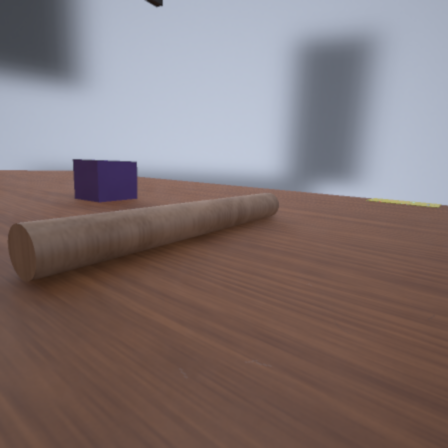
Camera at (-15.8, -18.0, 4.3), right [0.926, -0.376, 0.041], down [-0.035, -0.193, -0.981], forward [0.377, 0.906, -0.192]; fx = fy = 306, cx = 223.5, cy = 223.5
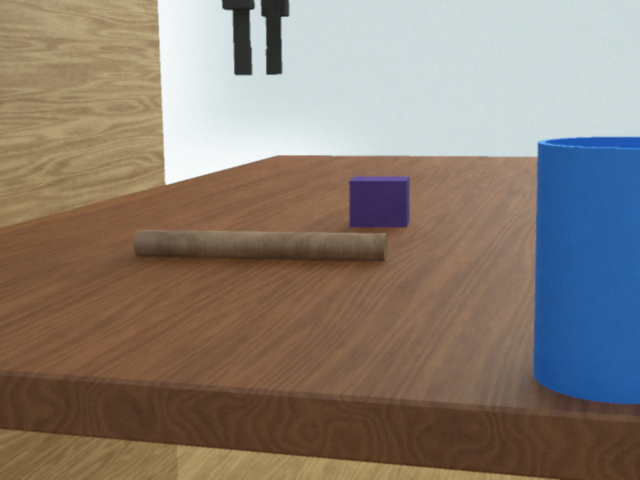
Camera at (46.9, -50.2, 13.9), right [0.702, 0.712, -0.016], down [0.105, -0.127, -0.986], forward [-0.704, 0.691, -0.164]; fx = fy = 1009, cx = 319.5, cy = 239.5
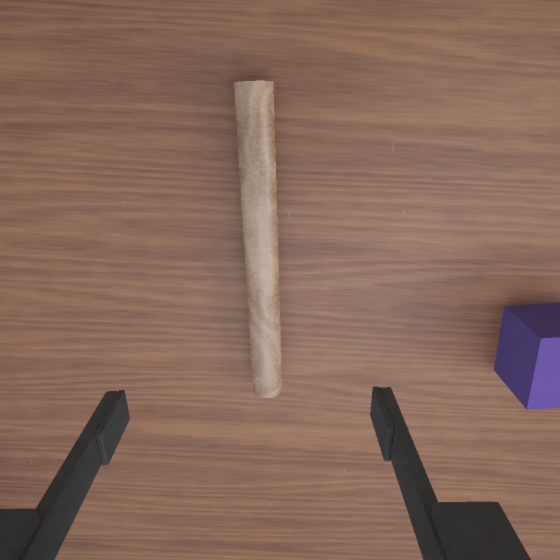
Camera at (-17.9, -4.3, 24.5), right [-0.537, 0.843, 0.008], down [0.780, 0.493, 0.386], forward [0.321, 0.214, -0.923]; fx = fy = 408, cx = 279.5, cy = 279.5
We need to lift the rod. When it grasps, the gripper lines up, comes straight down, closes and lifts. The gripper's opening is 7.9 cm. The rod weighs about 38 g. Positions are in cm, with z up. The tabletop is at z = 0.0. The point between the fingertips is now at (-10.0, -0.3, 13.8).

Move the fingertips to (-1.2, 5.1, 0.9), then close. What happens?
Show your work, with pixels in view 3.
Open fingertips: (208, 400) and (318, 399)
Their height above the table: 0.9 cm
Way in: clear.
Between the pads: nothing. They close 0.5 cm to the side of it.
Answer: The fingers miss it, and close on air.

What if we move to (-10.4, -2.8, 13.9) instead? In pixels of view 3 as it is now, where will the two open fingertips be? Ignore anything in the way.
(60, 363) and (318, 359)

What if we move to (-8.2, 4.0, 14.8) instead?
(213, 513) and (446, 510)

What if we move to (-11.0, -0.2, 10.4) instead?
(169, 330) and (369, 328)

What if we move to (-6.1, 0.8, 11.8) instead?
(130, 449) and (325, 447)

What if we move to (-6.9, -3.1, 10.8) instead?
(58, 378) and (254, 375)

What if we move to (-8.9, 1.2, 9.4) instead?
(183, 368) and (362, 366)

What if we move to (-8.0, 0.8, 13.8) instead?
(134, 458) and (361, 454)
